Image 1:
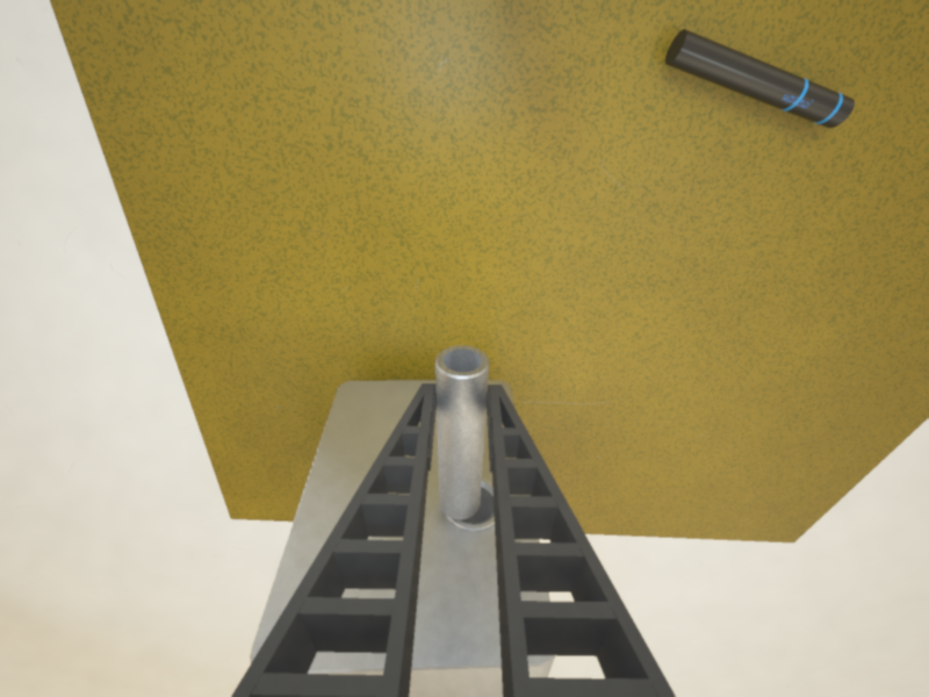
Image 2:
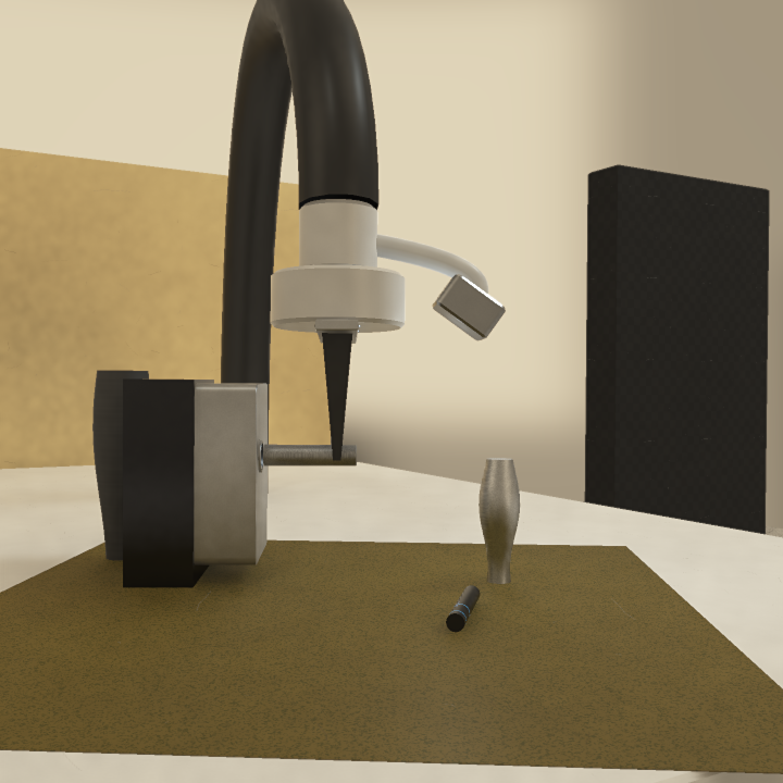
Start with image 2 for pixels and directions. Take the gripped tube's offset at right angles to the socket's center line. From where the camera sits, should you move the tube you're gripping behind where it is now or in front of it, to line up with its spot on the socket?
In front
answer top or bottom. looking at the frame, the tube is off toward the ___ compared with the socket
top
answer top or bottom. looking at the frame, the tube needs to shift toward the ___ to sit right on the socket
bottom
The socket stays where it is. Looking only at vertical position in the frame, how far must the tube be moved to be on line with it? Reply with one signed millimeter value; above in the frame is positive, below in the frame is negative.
-0.7 mm
